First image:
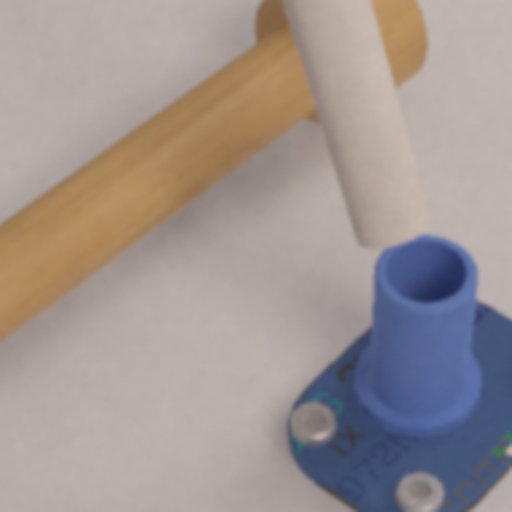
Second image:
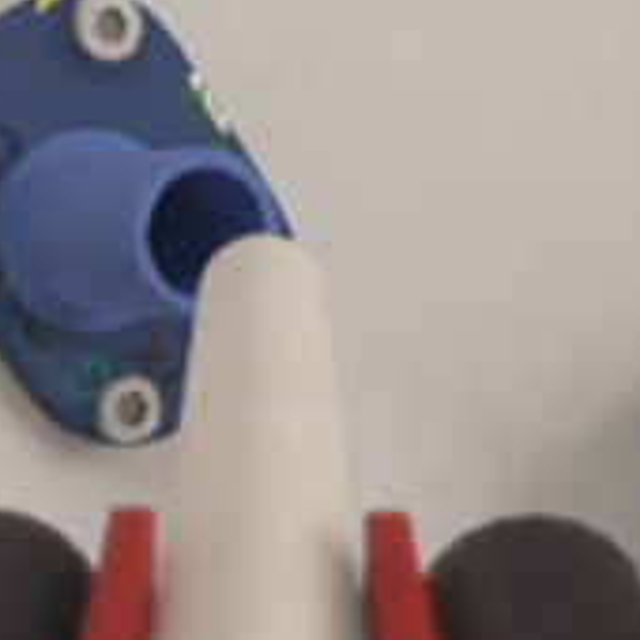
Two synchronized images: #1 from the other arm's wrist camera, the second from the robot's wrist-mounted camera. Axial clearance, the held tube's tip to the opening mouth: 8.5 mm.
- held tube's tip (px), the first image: (394, 230)
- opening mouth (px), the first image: (426, 271)
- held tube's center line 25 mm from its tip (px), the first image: (333, 25)
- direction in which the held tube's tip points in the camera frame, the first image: [0.30, 0.80, 0.52]
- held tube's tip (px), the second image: (263, 298)
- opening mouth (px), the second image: (207, 234)
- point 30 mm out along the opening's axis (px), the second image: (423, 240)
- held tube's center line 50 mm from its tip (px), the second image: (259, 523)
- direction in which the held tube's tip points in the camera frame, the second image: [0.00, -0.33, 0.94]
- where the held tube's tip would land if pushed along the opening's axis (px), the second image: (209, 294)
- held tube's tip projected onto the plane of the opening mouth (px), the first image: (391, 279)
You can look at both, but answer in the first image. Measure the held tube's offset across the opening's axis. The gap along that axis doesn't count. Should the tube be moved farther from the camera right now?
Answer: Yes
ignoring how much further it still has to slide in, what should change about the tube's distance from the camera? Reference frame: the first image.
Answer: make it farther
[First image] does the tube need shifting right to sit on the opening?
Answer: yes
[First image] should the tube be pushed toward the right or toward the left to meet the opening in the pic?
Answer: toward the right
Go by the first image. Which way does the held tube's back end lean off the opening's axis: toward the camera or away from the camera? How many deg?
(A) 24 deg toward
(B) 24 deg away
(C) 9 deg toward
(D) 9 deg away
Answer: B
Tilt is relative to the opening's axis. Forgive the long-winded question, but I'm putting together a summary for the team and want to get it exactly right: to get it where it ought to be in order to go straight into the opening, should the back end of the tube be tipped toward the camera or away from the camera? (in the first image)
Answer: Toward
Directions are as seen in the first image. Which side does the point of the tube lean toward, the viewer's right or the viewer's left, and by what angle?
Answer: The viewer's right, 19°
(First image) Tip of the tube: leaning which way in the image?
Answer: Right
